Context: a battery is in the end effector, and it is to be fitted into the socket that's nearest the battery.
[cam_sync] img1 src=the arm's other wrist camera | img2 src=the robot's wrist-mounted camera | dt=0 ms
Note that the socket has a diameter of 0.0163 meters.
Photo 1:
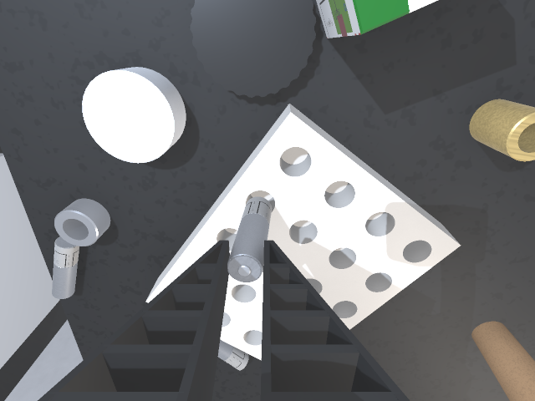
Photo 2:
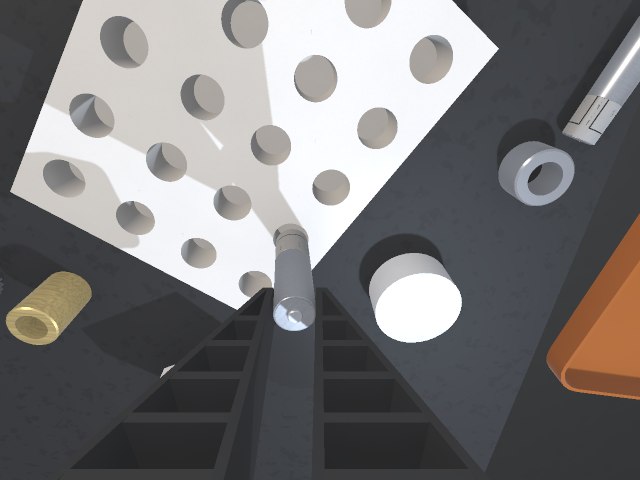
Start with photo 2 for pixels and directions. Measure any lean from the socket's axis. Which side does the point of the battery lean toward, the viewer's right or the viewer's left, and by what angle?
The viewer's left, 3°
